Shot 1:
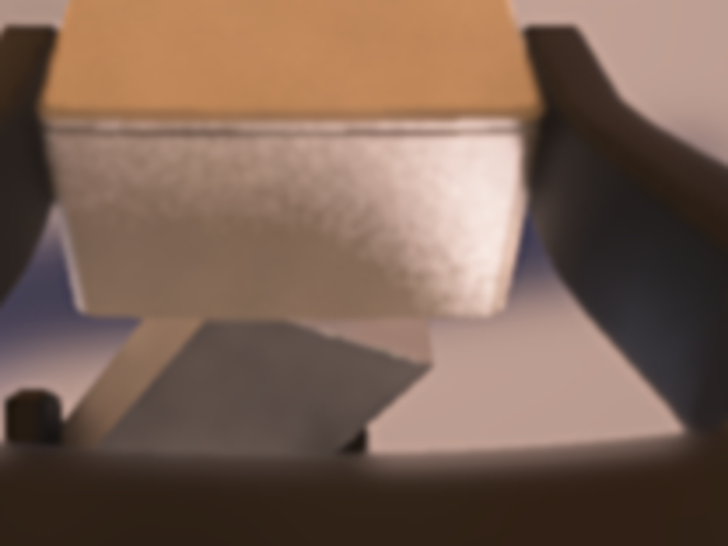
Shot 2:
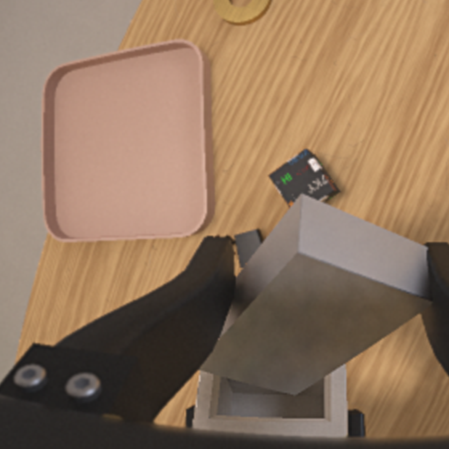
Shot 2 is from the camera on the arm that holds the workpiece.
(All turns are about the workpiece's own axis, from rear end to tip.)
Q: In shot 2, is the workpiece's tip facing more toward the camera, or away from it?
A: away
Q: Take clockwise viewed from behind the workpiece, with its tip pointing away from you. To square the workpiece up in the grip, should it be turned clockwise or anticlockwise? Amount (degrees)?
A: 0°
